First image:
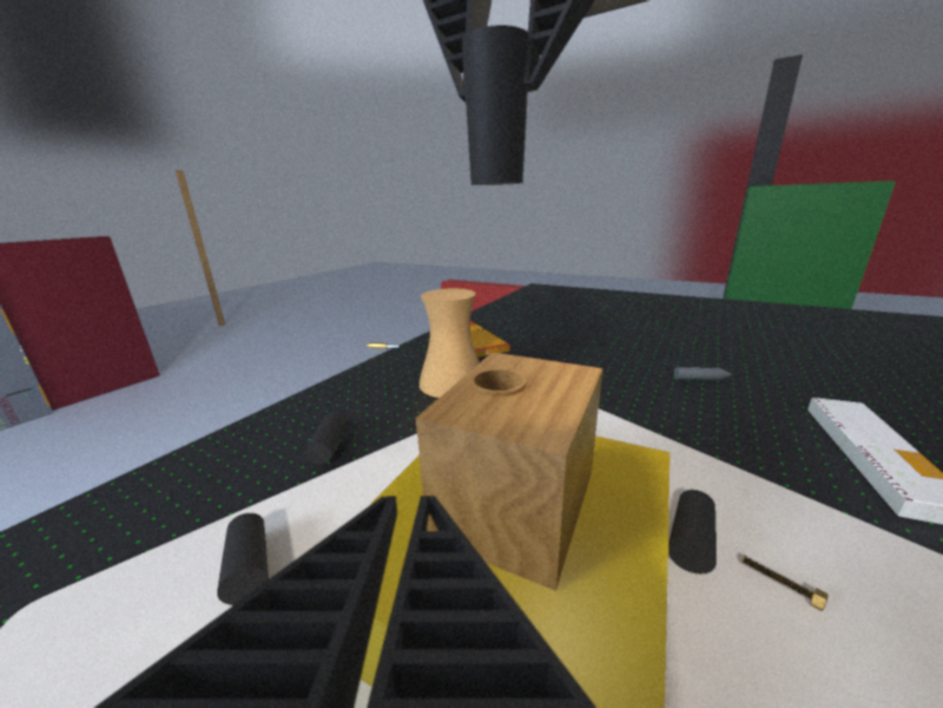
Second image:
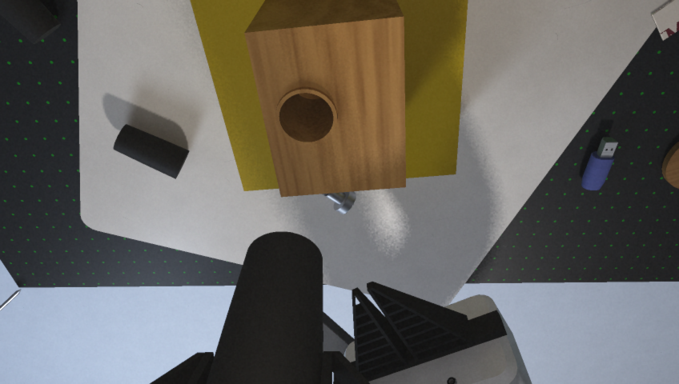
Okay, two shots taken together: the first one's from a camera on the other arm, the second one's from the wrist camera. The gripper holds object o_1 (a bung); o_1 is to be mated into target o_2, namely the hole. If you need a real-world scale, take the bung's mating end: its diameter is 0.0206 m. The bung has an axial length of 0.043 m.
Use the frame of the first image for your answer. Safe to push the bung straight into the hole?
Yes. It's lined up and straight, so push it straight in.
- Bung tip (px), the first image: (496, 184)
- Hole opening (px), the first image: (498, 379)
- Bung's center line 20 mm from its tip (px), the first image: (496, 120)
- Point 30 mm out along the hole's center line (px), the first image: (497, 313)
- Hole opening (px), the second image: (306, 118)
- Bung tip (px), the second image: (284, 260)
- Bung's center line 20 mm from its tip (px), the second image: (274, 328)
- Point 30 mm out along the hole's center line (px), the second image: (300, 158)
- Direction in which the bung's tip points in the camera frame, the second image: [0.00, -0.59, 0.81]
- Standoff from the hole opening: 7.8 cm
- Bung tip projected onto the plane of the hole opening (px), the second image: (305, 118)
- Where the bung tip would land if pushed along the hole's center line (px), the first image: (497, 379)
